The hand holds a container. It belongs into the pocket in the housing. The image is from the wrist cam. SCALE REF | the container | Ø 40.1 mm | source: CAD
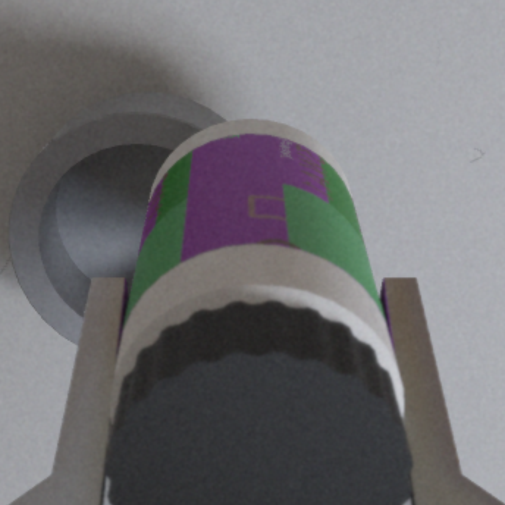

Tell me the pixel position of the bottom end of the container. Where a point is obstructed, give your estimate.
[250, 212]
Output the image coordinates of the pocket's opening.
[140, 243]
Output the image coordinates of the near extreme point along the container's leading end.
[265, 126]
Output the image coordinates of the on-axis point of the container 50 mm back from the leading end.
[254, 349]
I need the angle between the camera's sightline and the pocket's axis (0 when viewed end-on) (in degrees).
19.2°
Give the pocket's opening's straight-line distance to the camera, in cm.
20.1 cm
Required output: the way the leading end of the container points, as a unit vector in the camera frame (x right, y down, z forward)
[0.00, -0.45, 0.89]
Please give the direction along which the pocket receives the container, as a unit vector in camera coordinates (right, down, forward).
[0.00, -0.32, 0.95]
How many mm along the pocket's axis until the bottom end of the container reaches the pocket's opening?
6 mm
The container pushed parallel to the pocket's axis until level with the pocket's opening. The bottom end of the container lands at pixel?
[250, 203]
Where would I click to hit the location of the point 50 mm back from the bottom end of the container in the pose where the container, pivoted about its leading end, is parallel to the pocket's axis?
[254, 307]
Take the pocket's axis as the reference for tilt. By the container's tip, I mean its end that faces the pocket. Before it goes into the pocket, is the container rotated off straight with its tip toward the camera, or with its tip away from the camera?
It's rotated with its tip toward the camera.
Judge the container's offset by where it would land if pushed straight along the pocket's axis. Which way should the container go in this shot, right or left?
It should go left.
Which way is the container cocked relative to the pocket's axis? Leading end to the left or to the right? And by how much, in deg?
left, 1.4°
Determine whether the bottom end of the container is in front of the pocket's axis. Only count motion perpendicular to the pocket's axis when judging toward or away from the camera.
yes
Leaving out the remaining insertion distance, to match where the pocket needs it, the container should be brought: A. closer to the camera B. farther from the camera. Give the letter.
B
